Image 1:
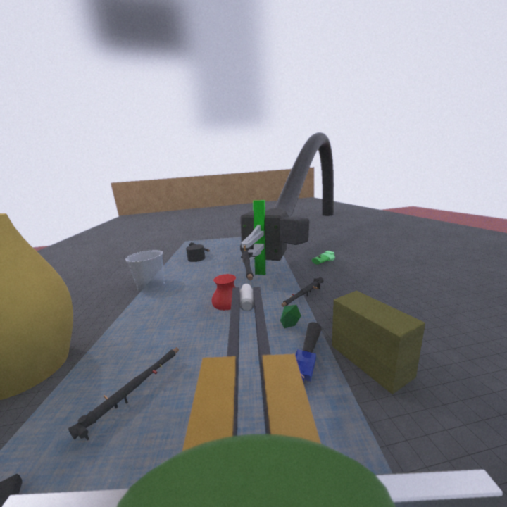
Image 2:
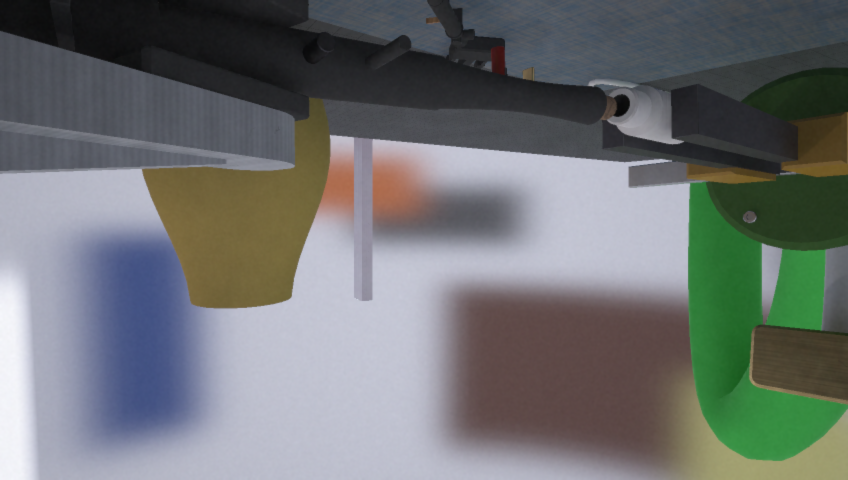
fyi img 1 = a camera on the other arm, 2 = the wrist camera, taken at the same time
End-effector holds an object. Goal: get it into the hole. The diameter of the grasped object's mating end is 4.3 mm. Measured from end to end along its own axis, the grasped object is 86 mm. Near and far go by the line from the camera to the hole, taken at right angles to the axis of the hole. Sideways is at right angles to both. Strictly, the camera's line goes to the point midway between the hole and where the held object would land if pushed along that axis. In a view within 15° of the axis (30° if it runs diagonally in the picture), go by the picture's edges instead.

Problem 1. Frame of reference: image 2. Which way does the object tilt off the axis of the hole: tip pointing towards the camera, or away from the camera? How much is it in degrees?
2° towards
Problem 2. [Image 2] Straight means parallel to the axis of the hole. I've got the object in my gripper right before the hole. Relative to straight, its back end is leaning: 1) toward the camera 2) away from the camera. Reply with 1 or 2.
2
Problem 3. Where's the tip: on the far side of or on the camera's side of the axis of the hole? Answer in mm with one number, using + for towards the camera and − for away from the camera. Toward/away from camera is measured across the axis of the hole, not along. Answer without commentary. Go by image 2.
5
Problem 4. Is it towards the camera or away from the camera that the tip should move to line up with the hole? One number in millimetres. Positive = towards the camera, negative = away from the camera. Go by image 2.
-5
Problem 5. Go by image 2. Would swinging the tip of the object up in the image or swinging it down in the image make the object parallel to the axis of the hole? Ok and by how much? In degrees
4° down
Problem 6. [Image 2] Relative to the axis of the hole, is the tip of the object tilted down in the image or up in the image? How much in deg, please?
4° up
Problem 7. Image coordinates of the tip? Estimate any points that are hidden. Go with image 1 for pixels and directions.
(250, 278)
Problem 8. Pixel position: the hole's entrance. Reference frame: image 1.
(246, 287)
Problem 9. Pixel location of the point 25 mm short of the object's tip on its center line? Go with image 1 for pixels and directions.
(247, 266)
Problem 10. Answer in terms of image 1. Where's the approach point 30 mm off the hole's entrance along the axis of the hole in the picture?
(245, 273)
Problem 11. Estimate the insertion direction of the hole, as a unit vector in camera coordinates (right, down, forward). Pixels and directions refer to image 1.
[0.03, 0.29, -0.96]
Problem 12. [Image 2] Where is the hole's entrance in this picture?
(619, 105)
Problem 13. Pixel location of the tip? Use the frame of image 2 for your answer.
(606, 108)
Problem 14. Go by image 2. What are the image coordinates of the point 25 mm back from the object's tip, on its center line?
(511, 94)
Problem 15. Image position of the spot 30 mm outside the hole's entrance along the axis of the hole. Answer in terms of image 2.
(526, 79)
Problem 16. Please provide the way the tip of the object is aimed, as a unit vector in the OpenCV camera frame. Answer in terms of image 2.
[0.82, -0.08, 0.57]
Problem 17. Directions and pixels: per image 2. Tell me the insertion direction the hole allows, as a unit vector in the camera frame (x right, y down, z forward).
[0.78, -0.03, 0.63]
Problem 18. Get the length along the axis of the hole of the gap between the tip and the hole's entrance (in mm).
12
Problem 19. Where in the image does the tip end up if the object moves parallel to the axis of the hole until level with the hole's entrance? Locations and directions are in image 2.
(637, 116)
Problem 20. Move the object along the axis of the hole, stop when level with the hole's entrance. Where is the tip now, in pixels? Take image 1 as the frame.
(250, 284)
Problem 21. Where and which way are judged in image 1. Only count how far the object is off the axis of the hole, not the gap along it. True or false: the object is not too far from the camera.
True
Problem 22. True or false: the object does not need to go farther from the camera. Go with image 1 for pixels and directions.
False
